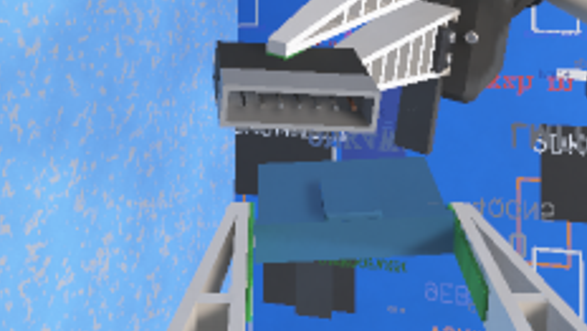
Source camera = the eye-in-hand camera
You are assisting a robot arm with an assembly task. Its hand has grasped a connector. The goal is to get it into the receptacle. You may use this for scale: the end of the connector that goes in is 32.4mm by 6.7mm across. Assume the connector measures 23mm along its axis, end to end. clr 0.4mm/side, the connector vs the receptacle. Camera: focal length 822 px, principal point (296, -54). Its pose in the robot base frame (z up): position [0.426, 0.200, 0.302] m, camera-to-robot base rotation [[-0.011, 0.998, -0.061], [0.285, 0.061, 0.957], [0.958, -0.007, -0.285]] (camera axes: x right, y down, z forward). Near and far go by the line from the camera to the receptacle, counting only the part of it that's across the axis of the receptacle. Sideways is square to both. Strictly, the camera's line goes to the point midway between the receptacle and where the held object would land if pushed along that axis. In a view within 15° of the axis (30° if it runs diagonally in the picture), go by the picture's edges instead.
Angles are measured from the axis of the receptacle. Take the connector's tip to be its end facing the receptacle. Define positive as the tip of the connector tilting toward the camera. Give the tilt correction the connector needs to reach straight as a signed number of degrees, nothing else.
3
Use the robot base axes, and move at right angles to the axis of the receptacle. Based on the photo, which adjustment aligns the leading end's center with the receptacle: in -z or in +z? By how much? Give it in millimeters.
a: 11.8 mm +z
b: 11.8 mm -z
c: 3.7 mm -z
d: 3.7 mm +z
c
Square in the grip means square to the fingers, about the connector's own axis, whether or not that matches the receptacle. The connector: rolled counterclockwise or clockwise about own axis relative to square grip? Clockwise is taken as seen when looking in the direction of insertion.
Counterclockwise
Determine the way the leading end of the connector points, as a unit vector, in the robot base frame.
[-0.26, 0.91, -0.31]
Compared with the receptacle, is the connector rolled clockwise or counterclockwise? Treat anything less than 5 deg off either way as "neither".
Counterclockwise
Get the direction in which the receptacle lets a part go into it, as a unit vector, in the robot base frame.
[-0.27, 0.87, -0.41]
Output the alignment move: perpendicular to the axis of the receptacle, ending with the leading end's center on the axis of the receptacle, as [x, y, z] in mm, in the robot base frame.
[-3.0, -2.7, -3.7]
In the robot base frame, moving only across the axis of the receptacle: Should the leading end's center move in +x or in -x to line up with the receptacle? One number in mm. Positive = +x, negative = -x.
-3.0
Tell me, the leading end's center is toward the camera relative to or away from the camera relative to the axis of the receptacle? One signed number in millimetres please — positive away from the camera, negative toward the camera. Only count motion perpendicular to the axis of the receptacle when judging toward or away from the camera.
4.6
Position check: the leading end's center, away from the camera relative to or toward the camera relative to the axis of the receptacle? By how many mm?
4.6 mm away
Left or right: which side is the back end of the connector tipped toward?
Left
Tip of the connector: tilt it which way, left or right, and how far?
6° to the left
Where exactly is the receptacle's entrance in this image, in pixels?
(301, 109)
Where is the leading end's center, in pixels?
(341, 175)
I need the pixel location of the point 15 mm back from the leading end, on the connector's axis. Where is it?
(349, 215)
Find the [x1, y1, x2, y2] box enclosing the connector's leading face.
[258, 155, 424, 194]
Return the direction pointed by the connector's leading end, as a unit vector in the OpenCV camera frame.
[-0.04, -0.20, 0.98]
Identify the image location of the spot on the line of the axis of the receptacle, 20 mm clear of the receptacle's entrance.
(316, 150)
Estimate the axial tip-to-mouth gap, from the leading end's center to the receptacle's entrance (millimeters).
24.7
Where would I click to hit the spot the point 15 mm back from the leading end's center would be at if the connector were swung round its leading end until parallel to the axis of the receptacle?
(358, 216)
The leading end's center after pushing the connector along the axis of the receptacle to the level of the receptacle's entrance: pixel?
(320, 121)
